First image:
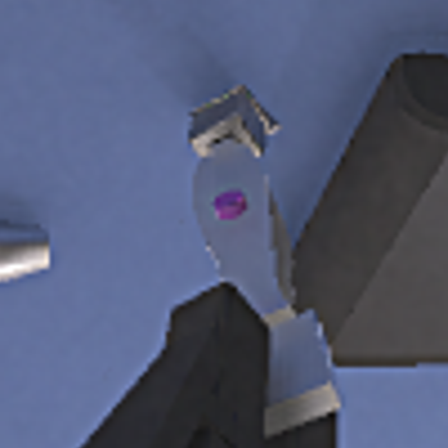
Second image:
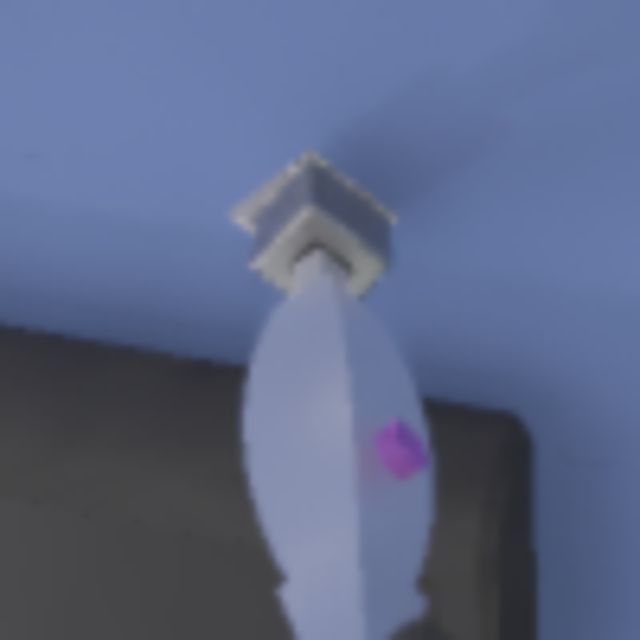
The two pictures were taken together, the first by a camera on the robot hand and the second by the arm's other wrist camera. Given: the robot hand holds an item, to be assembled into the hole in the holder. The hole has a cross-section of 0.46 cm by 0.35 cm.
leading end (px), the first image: x=225, y=149
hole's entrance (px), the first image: x=225, y=147
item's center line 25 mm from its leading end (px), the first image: x=244, y=235
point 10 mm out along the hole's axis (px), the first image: x=220, y=179
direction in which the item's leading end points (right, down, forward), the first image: [-0.19, -0.44, 0.88]
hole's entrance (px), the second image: x=321, y=268
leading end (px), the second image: x=321, y=270
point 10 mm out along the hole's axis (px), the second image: x=322, y=327
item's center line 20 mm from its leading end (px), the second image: x=337, y=435
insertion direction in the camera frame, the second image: [-0.08, -0.49, 0.87]
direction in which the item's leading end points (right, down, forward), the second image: [-0.12, -0.63, 0.77]
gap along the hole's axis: 0.6 mm
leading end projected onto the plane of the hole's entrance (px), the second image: x=321, y=267
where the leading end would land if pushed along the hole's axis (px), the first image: x=225, y=147
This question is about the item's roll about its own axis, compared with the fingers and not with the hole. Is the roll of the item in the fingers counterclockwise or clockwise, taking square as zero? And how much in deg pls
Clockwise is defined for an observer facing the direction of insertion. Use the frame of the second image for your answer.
Hard to tell from this view: probably between 28.0° clockwise and 6.0° counterclockwise. A closer look or another angle would help.
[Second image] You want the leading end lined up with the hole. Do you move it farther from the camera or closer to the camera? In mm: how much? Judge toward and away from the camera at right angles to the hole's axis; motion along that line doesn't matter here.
0.0 mm
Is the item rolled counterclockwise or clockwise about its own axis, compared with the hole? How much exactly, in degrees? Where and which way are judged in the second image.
Unclear from this view: probably between 21.0° clockwise and 12.0° counterclockwise. I'd look again from closer, or from another side.
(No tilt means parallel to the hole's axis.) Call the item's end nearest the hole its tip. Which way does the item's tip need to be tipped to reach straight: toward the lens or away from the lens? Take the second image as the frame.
Away from the lens, by 9.7°.
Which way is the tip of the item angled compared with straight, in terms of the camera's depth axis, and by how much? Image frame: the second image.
Toward the camera, 9.7°
